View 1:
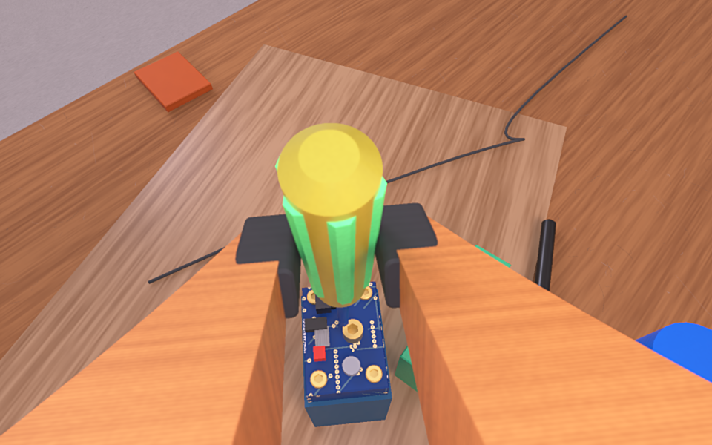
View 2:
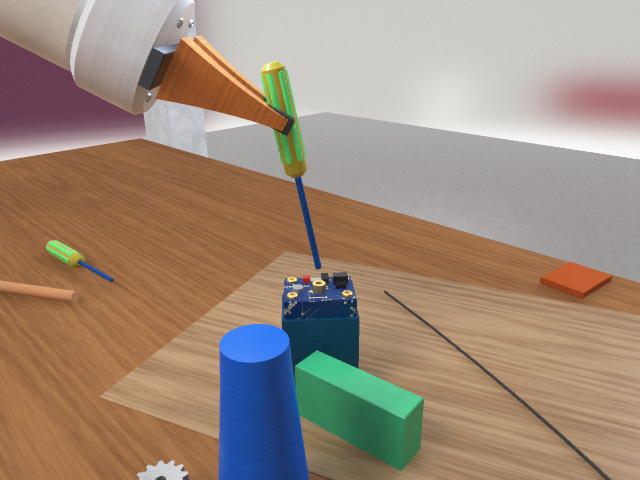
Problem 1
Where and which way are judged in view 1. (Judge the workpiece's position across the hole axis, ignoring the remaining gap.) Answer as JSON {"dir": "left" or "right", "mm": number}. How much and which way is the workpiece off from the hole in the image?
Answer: {"dir": "left", "mm": 3.4}
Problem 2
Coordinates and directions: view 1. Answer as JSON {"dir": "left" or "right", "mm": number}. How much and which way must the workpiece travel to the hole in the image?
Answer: {"dir": "right", "mm": 3.4}
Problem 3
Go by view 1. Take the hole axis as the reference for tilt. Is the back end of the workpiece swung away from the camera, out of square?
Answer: No
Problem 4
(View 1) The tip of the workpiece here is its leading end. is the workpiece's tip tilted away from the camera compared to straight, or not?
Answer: yes
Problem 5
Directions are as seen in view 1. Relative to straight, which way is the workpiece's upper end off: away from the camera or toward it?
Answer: Its upper end is off toward the camera.
